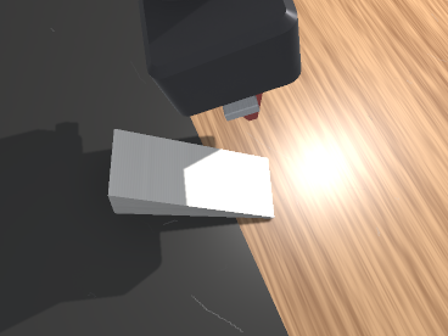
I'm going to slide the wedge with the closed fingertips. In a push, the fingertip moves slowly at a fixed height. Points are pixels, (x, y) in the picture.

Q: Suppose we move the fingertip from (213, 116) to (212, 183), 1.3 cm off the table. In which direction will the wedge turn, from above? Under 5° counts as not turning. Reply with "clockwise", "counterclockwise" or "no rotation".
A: clockwise
